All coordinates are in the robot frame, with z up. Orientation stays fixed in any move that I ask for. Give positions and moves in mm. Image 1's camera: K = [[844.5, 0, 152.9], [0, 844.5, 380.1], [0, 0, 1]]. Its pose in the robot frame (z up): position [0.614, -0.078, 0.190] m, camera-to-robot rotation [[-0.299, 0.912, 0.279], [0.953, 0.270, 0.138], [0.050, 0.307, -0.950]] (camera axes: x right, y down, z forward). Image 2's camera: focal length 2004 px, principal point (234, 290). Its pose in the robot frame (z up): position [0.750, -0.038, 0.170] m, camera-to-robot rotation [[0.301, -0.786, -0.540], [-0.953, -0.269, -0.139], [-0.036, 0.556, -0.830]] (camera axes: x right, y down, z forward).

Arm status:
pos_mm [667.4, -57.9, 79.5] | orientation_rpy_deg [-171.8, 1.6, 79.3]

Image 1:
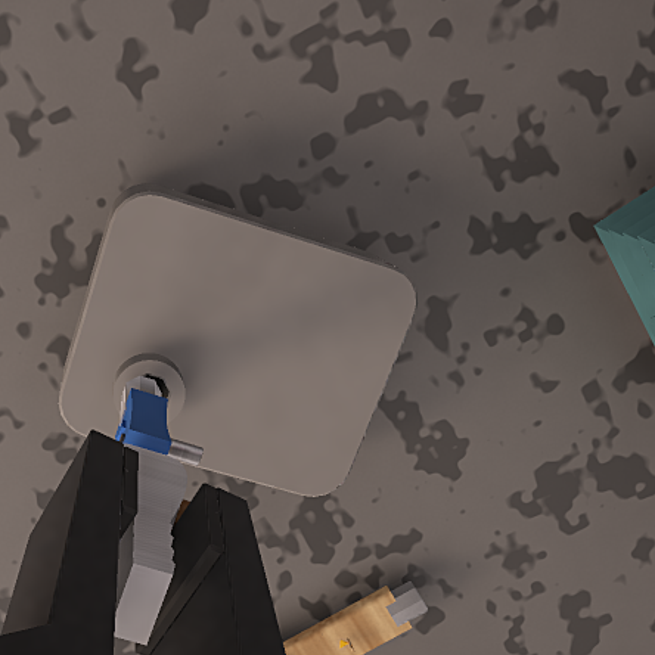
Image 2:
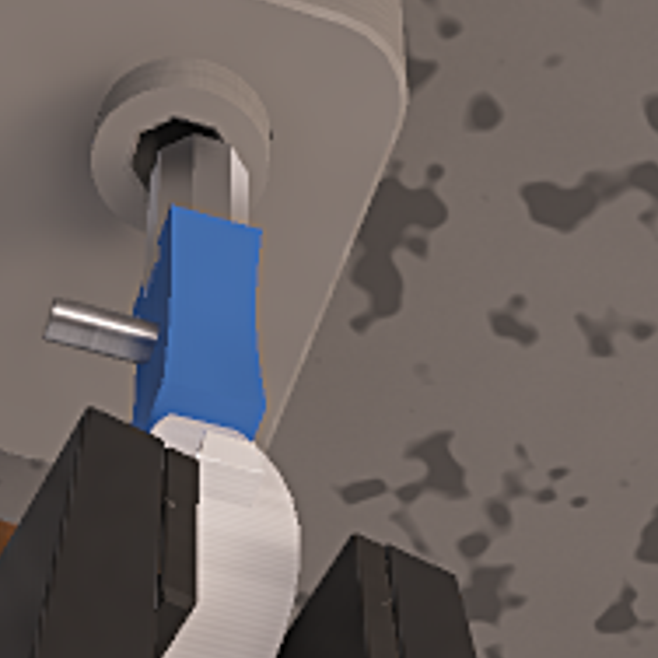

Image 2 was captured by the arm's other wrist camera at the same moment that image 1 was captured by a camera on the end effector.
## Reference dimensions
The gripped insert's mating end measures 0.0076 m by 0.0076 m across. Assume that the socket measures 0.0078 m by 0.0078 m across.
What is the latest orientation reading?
[-171.8, 1.6, 79.3]

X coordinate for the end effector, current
667.4 mm

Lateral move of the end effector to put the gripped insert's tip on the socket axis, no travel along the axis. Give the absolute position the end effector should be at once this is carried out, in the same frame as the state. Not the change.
[667.3, -56.3, 79.5]
